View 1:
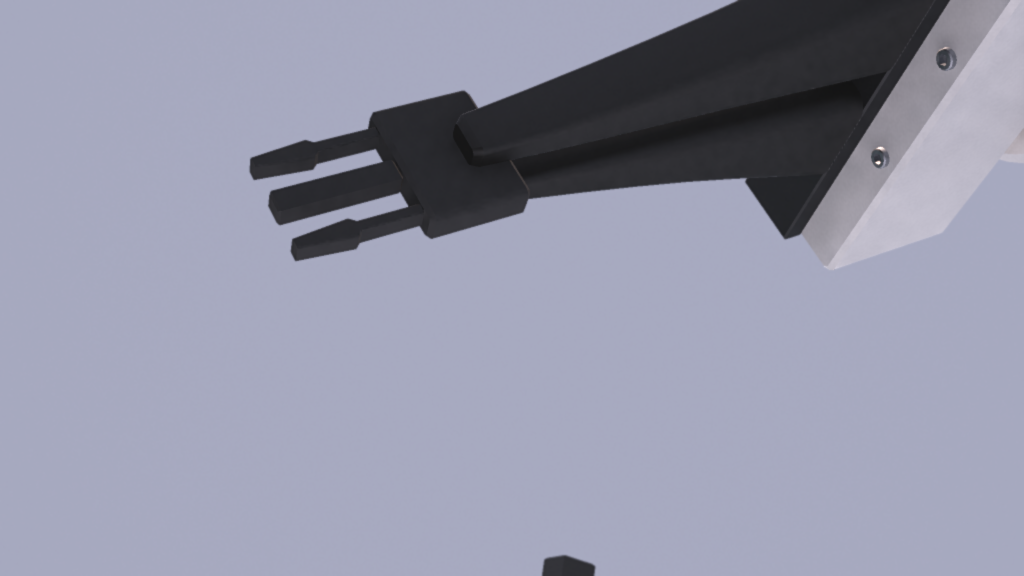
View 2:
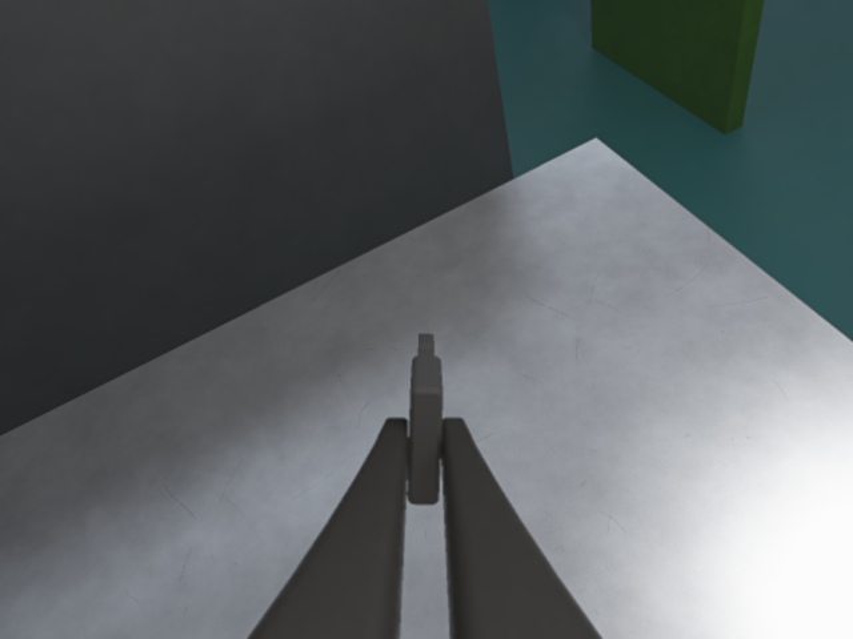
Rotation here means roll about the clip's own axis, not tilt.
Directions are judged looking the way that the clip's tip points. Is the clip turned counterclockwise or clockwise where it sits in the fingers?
Clockwise
